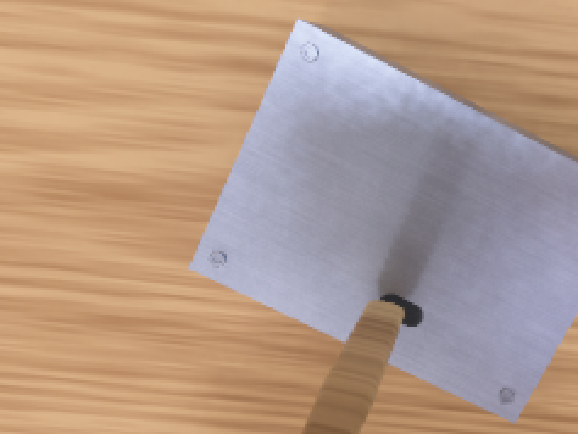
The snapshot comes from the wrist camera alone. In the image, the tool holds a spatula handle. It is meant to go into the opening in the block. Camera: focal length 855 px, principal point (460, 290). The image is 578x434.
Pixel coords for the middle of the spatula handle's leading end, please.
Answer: (387, 306)
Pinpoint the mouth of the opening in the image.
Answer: (401, 310)
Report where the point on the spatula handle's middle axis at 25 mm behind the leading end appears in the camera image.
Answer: (374, 335)
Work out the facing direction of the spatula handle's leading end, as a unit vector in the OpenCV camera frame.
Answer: [0.02, -0.22, 0.97]
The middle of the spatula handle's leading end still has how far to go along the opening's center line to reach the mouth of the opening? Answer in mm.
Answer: 2.0 mm
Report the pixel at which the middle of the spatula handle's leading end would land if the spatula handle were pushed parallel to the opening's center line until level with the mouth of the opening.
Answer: (387, 304)
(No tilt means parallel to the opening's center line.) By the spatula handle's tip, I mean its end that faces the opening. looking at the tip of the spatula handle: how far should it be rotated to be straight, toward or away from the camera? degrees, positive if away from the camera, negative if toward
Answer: -2°
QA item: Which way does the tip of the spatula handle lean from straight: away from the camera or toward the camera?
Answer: The tip leans 2° away from the camera.
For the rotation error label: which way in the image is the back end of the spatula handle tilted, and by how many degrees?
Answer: Left, 2°
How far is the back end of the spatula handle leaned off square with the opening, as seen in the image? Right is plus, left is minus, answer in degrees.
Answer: -2°
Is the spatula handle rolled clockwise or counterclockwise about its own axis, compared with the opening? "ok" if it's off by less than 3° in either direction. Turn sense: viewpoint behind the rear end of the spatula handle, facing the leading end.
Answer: counterclockwise
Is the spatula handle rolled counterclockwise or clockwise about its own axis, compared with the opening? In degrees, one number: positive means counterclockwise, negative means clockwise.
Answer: +14
